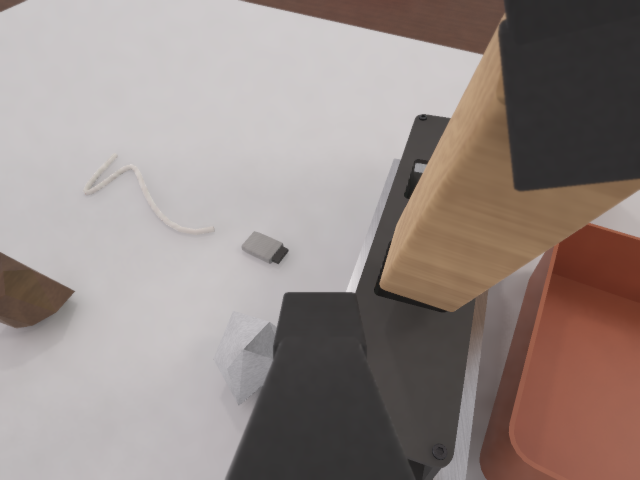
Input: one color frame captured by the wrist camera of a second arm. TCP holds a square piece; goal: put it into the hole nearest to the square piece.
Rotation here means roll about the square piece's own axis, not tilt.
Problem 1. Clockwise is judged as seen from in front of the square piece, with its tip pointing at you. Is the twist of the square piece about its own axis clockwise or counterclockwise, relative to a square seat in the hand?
clockwise
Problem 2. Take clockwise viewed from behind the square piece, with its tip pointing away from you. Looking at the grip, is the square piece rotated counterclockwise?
yes
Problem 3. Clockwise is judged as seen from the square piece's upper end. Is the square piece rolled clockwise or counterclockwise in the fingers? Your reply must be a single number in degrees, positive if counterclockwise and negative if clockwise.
+5
